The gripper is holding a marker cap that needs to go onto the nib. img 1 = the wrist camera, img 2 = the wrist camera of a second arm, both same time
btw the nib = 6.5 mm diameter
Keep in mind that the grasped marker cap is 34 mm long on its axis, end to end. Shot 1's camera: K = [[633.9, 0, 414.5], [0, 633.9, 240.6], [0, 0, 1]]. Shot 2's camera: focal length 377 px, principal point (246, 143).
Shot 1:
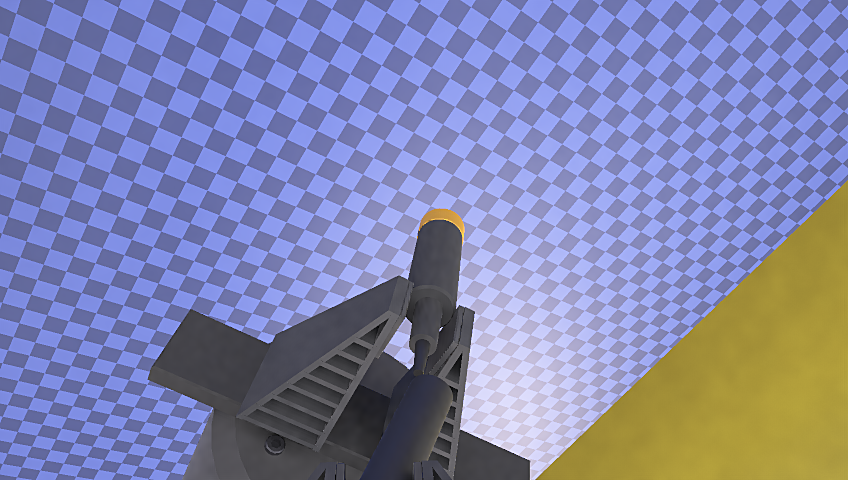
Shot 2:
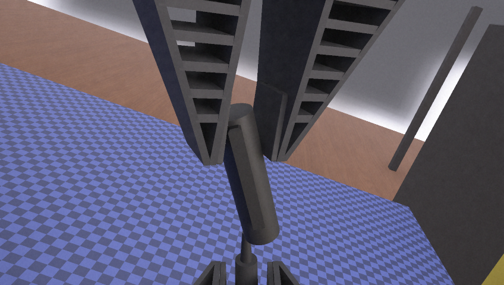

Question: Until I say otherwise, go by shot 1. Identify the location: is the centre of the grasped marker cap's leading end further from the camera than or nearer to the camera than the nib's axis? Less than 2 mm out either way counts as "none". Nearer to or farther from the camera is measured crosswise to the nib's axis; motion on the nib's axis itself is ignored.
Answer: Further
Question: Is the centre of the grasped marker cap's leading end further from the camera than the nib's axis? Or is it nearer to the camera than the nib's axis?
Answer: Further
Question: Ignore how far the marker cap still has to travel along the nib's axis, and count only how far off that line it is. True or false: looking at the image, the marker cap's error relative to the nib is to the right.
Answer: True
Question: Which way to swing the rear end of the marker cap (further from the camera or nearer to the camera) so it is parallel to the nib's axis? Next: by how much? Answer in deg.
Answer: 0°
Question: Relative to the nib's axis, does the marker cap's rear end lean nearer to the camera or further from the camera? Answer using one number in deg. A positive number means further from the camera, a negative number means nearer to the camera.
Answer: 0
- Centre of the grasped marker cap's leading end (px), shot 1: (431, 392)
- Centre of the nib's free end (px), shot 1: (418, 373)
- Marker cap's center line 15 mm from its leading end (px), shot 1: (406, 445)
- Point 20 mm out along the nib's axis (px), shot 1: (405, 451)
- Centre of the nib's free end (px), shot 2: (245, 231)
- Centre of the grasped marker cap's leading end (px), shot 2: (262, 233)
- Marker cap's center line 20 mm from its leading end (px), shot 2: (245, 166)
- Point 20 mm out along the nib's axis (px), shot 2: (245, 161)
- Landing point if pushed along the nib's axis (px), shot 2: (262, 236)
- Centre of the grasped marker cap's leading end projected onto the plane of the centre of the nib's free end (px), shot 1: (431, 388)
